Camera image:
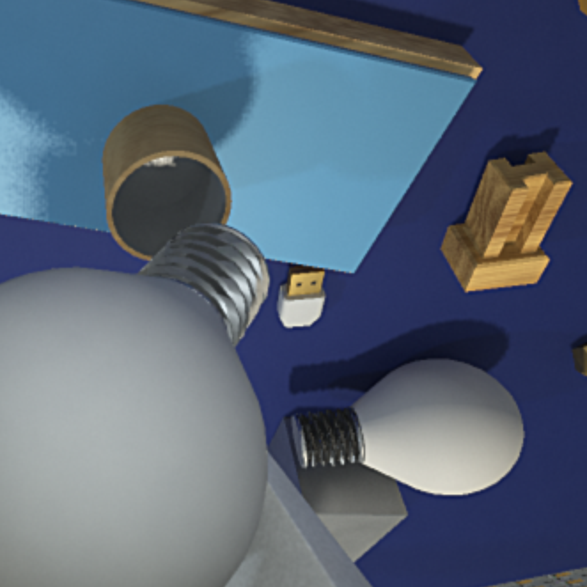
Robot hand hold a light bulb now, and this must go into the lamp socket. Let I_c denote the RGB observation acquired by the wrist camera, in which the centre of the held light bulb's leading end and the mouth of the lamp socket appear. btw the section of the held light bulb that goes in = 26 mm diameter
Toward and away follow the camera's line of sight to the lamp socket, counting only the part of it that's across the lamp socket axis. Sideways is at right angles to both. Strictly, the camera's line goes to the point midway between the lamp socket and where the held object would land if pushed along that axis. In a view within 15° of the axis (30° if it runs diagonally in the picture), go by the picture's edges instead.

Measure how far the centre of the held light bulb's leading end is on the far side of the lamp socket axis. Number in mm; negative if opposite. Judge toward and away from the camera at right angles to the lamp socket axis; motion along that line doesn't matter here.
11
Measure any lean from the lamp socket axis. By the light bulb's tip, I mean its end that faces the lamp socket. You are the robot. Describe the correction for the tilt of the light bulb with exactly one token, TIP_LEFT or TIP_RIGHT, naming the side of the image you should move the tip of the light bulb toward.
TIP_LEFT
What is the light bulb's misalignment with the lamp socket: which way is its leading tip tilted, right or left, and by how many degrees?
Right, 30 degrees
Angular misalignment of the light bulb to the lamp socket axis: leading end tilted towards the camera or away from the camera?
Away
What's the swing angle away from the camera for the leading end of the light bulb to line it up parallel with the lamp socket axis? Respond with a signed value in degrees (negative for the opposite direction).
-13
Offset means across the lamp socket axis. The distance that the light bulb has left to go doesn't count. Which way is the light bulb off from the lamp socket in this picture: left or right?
right
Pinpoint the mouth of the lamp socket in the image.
x=168, y=210
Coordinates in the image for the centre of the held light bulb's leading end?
x=216, y=270
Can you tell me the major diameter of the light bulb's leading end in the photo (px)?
102 px
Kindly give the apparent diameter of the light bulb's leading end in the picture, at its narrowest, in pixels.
83 px
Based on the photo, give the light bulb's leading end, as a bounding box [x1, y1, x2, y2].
[170, 224, 267, 312]
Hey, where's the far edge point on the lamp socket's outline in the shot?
x=182, y=254
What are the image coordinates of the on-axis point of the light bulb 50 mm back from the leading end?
x=108, y=409
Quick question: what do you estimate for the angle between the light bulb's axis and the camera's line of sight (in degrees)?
37 degrees
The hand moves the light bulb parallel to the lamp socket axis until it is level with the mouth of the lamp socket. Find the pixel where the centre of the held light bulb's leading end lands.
x=206, y=239
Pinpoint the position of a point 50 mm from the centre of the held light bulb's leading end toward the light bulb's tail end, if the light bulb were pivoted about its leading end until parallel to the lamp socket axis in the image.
x=273, y=446
